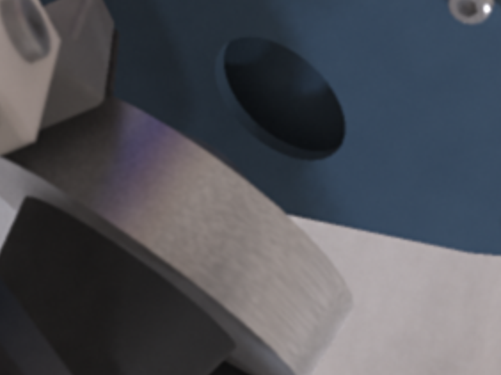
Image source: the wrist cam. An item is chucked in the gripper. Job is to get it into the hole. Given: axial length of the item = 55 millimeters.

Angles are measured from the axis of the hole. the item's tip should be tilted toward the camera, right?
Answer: no
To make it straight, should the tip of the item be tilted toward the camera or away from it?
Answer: The tip should be tilted 12° away from the camera.
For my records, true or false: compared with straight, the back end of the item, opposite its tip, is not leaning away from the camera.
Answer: False
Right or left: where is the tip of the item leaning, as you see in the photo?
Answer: left
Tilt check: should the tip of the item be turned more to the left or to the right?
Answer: right
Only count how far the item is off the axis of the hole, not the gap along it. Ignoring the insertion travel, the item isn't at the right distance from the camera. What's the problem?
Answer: It's too far from the camera.
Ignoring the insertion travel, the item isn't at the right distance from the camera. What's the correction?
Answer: Bring it closer to the camera.
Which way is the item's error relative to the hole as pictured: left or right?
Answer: Left
